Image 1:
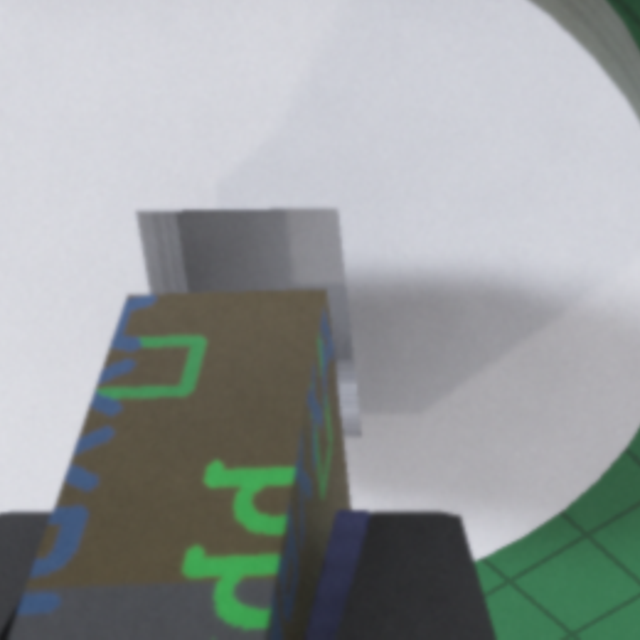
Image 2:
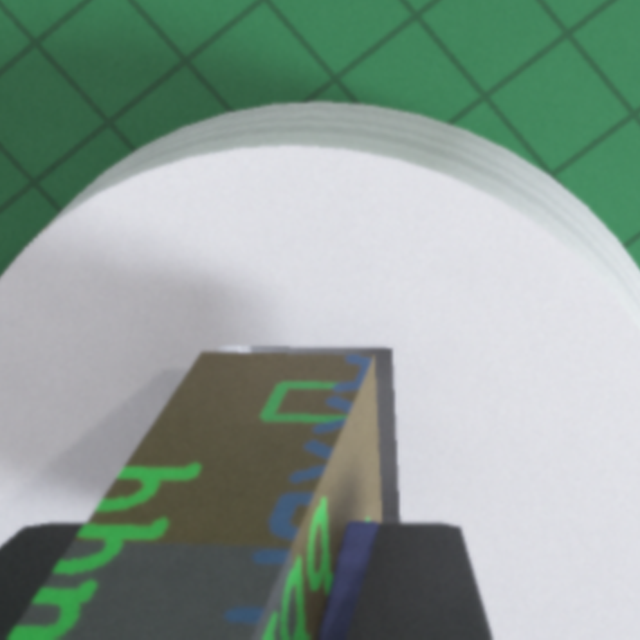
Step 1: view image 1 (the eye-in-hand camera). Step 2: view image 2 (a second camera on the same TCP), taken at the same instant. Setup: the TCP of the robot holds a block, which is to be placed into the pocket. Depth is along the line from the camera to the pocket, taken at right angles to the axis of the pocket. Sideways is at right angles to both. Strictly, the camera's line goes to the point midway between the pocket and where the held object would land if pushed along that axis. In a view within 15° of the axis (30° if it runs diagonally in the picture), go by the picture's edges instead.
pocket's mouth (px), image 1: (253, 328)
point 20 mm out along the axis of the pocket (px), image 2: (248, 625)
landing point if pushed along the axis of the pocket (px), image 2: (310, 435)
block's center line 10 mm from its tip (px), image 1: (219, 515)
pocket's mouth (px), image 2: (312, 463)
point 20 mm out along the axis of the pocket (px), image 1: (193, 545)
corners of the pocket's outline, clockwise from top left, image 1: (135, 210), (338, 207), (361, 436), (174, 439)
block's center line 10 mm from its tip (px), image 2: (259, 548)
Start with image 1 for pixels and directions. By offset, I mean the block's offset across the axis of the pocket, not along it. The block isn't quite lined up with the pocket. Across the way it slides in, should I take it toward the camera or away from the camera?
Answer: toward
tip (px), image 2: (295, 471)
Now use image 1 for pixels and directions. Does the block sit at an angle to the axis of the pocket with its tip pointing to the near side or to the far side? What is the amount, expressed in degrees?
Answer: 0°
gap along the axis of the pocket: 5.1 mm
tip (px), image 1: (244, 405)
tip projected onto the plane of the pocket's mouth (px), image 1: (257, 355)
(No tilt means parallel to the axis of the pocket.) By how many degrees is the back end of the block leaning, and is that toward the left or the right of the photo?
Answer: 2°, toward the right.
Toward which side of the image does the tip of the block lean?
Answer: Left
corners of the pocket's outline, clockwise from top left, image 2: (218, 345), (392, 347), (402, 575), (236, 573)
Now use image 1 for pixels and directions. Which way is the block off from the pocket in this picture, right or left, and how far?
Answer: Right, 0.8 mm
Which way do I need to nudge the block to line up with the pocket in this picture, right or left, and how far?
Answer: Left, 0.8 mm
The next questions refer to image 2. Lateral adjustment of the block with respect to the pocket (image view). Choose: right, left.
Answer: Right
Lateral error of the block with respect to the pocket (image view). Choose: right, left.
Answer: Left
